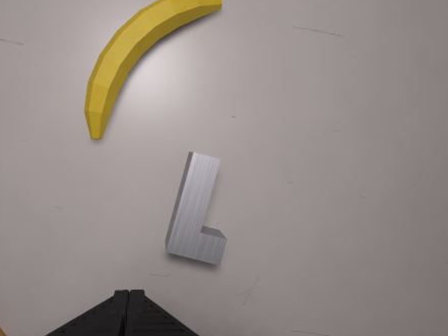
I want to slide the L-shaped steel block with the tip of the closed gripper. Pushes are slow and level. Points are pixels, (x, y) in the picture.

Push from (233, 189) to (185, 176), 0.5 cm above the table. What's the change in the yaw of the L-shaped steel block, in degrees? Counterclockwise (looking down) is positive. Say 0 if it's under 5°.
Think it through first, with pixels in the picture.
In the picture, it goes mostly left.
The center of mass is at (194, 211).
The push's line passes above the center of mass.
Pushing left, above the center of mass, turns it counterclockwise.
Answer: 45
